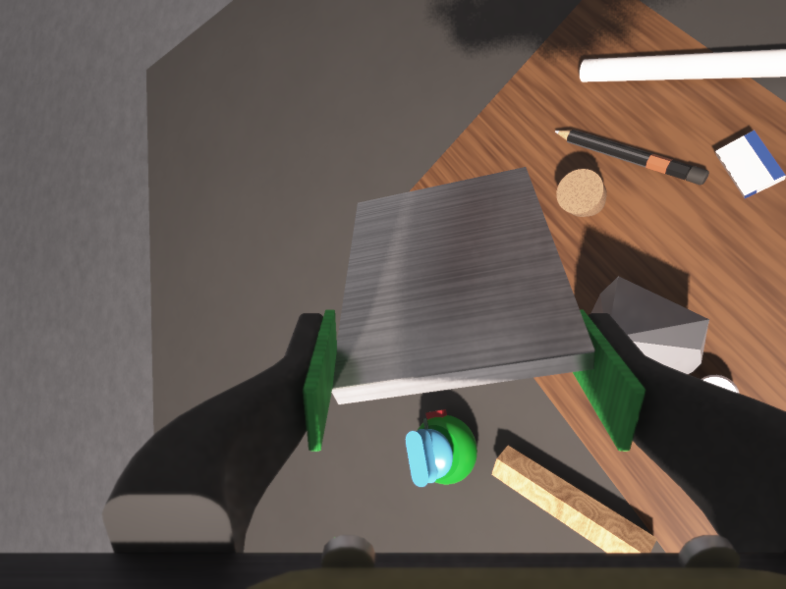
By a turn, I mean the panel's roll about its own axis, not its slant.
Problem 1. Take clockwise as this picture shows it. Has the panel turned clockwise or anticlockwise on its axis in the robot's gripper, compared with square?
anticlockwise
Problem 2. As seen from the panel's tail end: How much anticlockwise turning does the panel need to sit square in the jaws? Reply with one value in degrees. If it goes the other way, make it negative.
-15
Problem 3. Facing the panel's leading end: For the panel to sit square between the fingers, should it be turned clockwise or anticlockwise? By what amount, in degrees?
anticlockwise, 15 degrees
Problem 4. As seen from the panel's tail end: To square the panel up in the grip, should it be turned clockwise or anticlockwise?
clockwise
